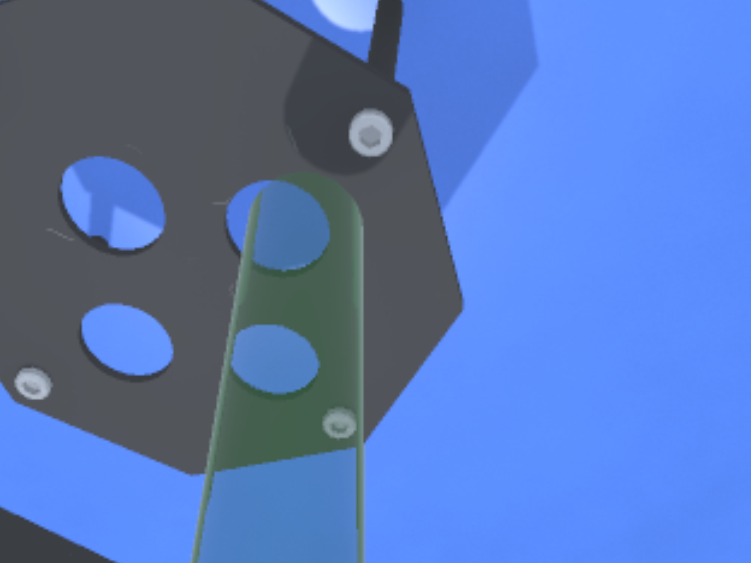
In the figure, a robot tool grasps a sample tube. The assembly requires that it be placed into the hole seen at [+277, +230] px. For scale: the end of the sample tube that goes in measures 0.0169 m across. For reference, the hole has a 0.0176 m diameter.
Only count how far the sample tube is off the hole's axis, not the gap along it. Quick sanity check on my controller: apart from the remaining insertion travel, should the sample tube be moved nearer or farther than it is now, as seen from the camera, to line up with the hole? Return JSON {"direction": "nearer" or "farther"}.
{"direction": "farther"}

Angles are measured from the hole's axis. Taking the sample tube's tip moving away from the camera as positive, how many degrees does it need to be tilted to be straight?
-4°

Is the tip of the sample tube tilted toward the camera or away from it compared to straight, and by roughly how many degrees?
Away from the camera, 4°

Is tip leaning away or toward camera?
away

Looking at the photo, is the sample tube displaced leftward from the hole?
No

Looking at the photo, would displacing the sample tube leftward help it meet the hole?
Yes

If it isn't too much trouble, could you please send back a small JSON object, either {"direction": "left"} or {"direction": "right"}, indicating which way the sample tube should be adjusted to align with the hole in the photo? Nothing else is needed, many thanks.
{"direction": "left"}

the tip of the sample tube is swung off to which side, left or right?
left
